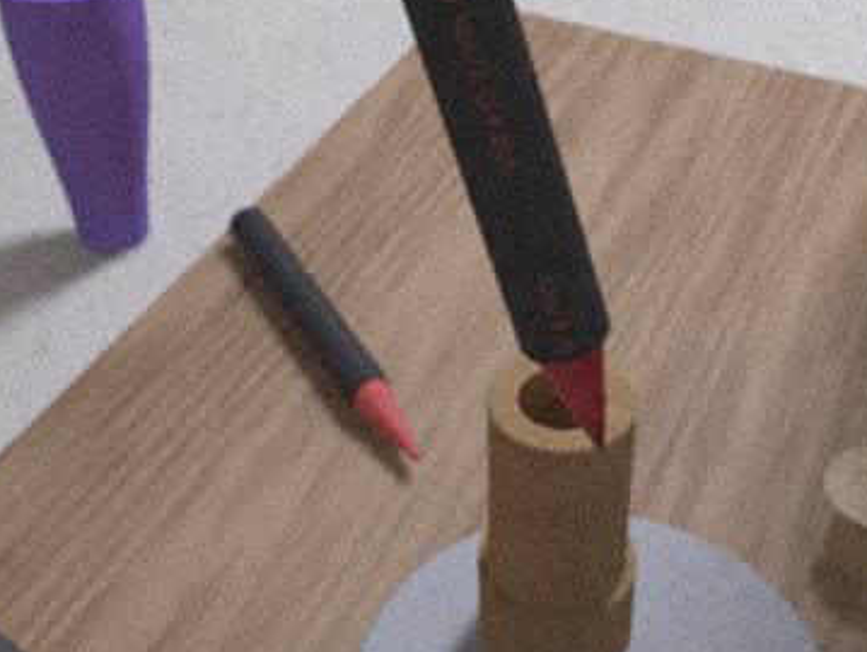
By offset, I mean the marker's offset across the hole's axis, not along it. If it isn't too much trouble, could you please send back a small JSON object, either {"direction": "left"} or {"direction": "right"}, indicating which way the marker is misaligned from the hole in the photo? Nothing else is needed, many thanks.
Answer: {"direction": "right"}
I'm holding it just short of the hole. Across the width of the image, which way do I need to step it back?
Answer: To the left.
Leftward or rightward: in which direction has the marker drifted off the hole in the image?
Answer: Rightward
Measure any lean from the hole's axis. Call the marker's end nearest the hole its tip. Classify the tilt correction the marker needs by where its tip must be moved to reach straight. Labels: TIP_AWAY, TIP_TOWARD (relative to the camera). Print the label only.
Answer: TIP_AWAY
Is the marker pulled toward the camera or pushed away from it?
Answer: pulled
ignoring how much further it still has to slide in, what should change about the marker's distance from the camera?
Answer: make it farther
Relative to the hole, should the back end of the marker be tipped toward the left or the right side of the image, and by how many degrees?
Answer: Toward the right side, 16 degrees
